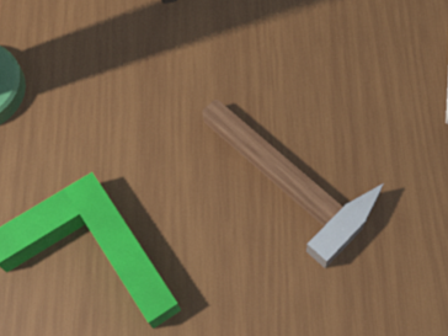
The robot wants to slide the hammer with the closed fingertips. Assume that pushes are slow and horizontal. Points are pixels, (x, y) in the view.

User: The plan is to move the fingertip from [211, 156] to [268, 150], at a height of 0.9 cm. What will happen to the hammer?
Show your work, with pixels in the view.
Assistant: In the view, it goes mostly right.
The center of mass is at [335, 221].
The push's line passes above the center of mass.
Pushing right, above the center of mass, turns it clockwise.
Answer: It slides, and turns clockwise by about 15° (seen from above).
